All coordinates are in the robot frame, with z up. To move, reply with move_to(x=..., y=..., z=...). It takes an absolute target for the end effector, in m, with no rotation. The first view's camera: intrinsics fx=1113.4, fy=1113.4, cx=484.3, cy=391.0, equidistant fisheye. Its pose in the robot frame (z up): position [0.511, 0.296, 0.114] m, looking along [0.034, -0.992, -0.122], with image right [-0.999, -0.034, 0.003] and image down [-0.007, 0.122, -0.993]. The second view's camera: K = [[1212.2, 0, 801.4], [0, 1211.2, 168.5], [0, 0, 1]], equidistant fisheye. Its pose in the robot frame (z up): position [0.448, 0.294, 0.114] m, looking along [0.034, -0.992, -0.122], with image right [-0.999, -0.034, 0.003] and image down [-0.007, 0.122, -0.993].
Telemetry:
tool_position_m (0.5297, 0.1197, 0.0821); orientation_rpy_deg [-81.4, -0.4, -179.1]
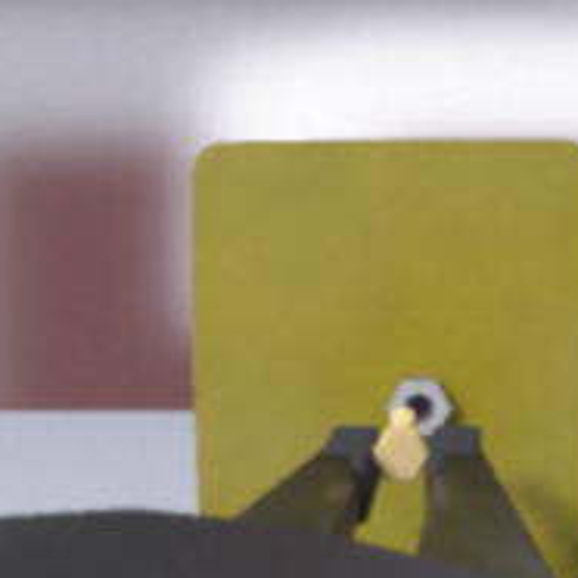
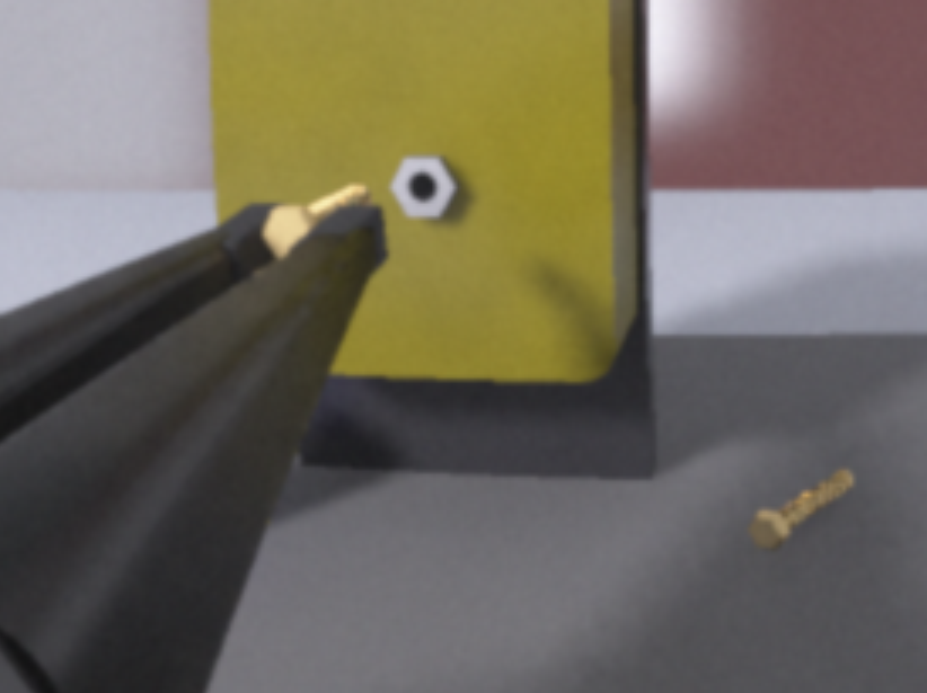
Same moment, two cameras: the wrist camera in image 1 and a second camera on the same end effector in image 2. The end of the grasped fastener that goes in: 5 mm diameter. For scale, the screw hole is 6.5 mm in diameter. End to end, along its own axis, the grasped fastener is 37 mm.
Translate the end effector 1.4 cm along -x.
move_to(x=0.5157, y=0.1197, z=0.0821)
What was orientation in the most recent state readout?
[-81.4, -0.4, -179.1]
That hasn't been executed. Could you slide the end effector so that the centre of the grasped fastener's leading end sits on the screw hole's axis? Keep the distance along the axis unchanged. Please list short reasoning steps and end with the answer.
Now at (0.5297, 0.1197, 0.0821)
Move by (-0.0015, -0.0001, -0.0026)
x: 0.5297 - 0.0015 = 0.5282
y: 0.1197 - 0.0001 = 0.1196
z: 0.0821 - 0.0026 = 0.0795
Final answer: move_to(x=0.5282, y=0.1196, z=0.0795)
